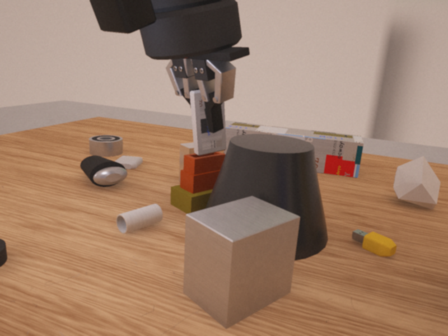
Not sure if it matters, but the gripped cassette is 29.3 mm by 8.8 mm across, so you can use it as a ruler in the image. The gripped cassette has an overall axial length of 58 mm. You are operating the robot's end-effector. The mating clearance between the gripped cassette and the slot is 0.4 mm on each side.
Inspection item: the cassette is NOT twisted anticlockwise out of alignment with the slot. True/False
True
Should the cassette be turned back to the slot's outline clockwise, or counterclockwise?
counterclockwise
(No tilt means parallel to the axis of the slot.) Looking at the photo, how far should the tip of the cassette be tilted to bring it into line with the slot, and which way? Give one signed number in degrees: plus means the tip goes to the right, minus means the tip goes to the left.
-6°
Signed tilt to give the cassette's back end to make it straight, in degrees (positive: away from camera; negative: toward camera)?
+4°
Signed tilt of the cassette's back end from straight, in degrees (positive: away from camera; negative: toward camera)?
-4°
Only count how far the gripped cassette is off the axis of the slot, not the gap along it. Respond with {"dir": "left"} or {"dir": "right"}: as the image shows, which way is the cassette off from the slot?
{"dir": "right"}
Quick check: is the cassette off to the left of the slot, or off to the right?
It's off to the right.
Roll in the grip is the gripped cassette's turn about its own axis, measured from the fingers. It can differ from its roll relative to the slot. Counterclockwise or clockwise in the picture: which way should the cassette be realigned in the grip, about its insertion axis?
counterclockwise
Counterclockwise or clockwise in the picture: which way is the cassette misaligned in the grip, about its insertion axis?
clockwise
